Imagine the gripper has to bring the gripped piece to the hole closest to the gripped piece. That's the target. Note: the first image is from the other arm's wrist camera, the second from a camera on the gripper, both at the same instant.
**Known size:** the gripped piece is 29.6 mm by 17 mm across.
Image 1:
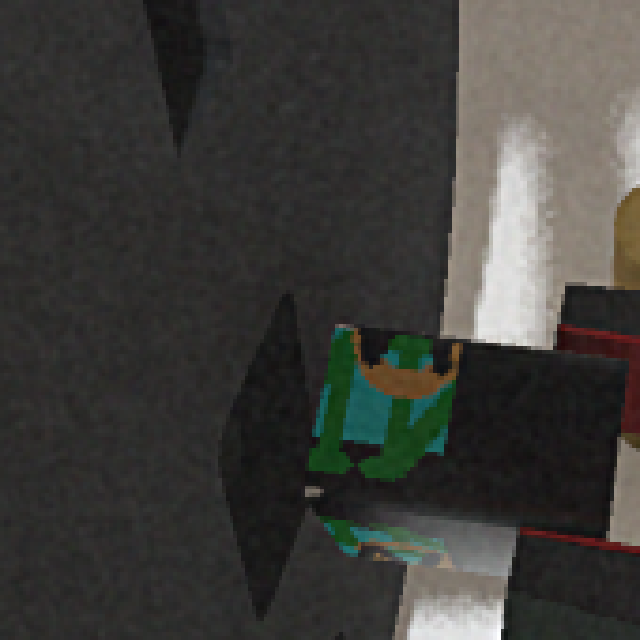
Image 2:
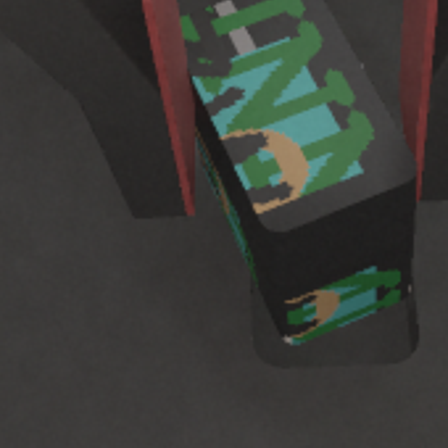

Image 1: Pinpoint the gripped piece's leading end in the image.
[342, 447]
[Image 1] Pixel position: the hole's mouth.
[274, 463]
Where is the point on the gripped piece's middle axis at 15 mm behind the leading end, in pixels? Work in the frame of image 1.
[490, 467]
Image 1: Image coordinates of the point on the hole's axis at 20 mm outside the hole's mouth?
[470, 502]
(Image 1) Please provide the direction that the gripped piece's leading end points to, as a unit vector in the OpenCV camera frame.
[-0.99, -0.12, 0.09]
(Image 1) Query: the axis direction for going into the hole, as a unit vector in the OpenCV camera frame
[-0.97, -0.18, 0.14]
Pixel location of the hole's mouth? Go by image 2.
[329, 245]
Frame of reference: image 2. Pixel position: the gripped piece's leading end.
[303, 221]
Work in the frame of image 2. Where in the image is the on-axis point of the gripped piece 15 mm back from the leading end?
[295, 157]
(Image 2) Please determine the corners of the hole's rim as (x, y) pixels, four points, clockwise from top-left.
[246, 139], [397, 135], [422, 362], [253, 369]
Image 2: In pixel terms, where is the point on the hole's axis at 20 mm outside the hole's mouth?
[337, 162]
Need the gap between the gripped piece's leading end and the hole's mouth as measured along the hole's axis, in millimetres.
6.0
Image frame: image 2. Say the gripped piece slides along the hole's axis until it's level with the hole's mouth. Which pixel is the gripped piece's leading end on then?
[301, 244]
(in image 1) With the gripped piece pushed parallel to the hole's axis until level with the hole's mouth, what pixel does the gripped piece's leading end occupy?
[286, 436]
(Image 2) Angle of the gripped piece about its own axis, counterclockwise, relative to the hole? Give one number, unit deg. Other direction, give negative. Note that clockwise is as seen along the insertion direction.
20
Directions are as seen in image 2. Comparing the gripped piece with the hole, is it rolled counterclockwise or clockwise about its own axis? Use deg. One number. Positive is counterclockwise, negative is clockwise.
20
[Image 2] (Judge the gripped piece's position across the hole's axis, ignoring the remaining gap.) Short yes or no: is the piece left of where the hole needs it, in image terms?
Yes
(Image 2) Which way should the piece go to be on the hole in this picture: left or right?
right
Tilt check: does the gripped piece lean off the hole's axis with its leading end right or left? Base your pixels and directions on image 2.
Right
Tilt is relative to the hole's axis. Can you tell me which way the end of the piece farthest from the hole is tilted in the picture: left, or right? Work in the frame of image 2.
Left
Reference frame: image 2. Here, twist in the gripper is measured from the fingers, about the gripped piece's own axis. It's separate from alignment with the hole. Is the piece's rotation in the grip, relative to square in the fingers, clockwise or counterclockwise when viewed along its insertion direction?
Counterclockwise
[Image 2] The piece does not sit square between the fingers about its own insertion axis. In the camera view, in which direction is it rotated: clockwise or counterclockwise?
Counterclockwise
